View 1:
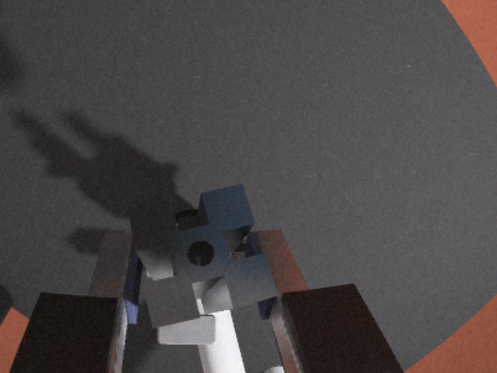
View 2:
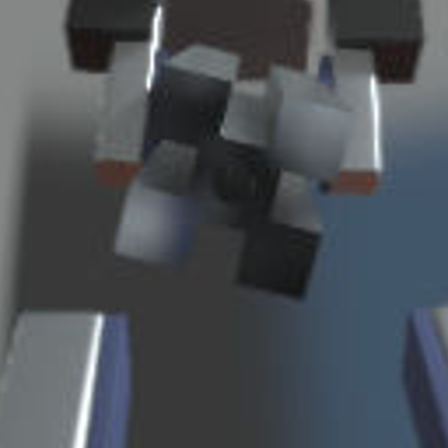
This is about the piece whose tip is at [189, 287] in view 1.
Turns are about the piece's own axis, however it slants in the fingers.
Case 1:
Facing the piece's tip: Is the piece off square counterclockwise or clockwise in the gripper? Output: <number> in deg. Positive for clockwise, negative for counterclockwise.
13
